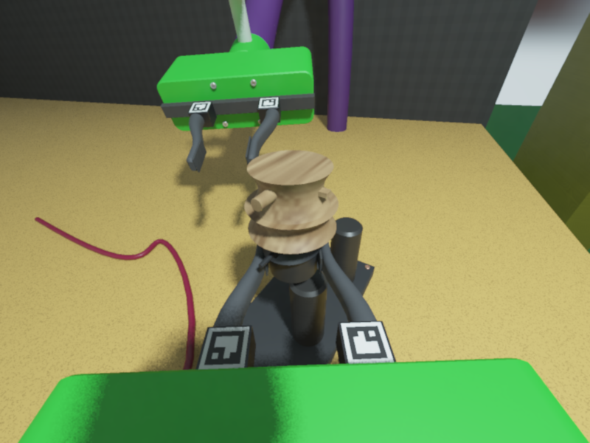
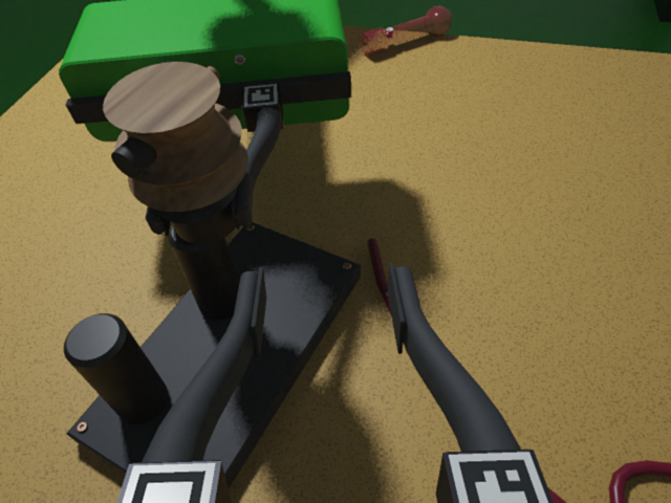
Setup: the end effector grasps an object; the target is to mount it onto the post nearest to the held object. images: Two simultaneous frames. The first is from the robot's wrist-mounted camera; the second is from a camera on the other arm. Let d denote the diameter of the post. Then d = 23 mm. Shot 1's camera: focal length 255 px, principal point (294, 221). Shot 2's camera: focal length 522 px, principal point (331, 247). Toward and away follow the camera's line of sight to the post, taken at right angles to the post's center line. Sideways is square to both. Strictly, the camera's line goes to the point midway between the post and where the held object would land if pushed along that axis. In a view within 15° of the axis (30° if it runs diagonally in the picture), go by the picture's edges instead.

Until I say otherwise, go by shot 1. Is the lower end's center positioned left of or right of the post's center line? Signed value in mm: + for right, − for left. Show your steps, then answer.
Lower end at (293, 265), post at (308, 278)
Gap along the axis ≈ 8.5 mm
Pushed straight on, it lands at (293, 275)
Its miss has a component of 14.2 px left
Scale that way ≈ 1.69 px/mm
Offset = 14.2 / 1.69 = 8.4 mm
=> -8.4
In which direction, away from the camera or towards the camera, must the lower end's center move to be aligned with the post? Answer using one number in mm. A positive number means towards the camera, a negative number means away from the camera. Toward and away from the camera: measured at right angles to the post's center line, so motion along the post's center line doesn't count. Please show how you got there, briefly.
Shot 1: lower end at (293, 265), post at (308, 278)
Shot 2: lower end at (207, 218), post at (193, 228)
Let g be the gap along the axis, d the offset away from shot 1's camera, and s the offset to the right in shot 1
s ≈ -8.4 mm
In shot 1 it looks 7.5 mm out along the axis: 0.65 g + 0.76 d + 0.03 s = 7.5
In shot 2 it looks 1.8 mm out along the axis: 0.71 g - 0.66 d + 0.26 s = 1.8
Solving: g = 8.4 mm, d = 3.0 mm
=> 3.0
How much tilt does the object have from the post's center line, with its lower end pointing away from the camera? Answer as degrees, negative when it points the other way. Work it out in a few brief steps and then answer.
If it were straight, the object would be seen about 43° from end-on
It's seen about 45° from end-on
Its upper end leans 45 - 43 = 2° away from the camera, so its lower end points towards the camera
=> -2
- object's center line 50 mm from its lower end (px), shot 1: (291, 187)
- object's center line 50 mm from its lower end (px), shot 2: (172, 122)
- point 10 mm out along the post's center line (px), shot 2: (187, 212)
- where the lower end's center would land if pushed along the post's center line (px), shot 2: (212, 232)
